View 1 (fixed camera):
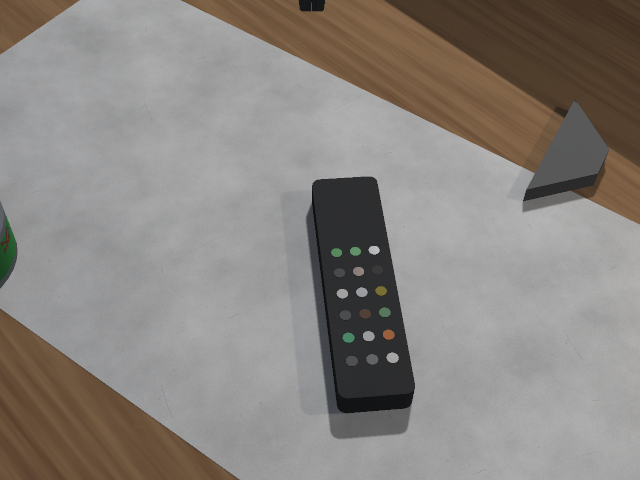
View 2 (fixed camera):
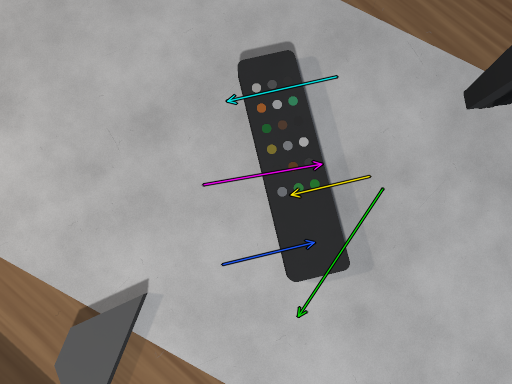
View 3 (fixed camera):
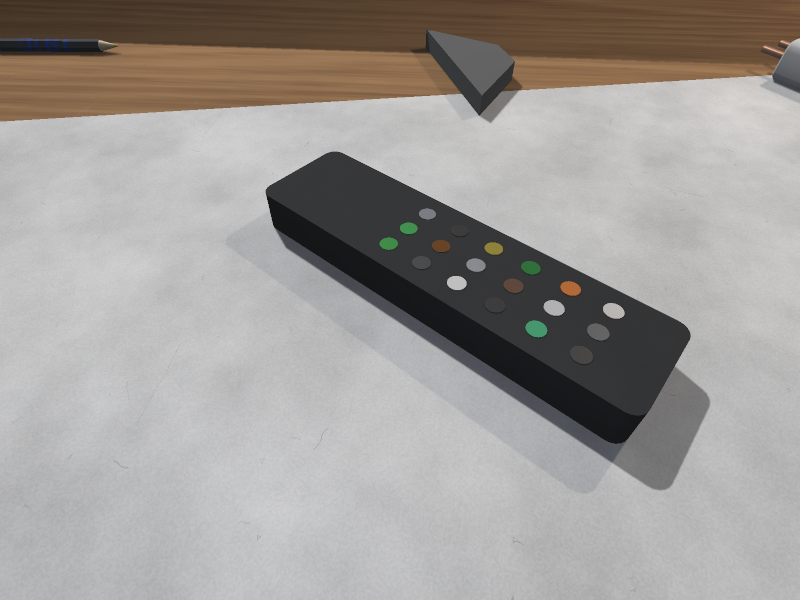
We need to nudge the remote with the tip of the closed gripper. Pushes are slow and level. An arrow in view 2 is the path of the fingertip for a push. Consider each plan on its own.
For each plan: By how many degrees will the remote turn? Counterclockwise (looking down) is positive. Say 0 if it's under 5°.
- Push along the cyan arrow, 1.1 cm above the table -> 34
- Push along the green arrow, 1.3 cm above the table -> -13
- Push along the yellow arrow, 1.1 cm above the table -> -21
